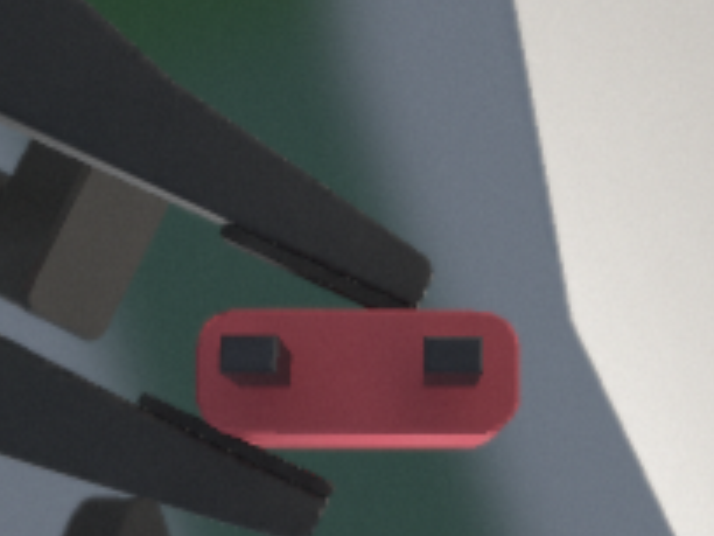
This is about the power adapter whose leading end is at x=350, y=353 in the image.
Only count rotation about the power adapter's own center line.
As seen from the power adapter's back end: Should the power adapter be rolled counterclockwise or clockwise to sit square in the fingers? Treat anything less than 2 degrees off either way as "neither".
Counterclockwise

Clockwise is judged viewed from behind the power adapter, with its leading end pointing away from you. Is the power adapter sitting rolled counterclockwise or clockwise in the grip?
Clockwise
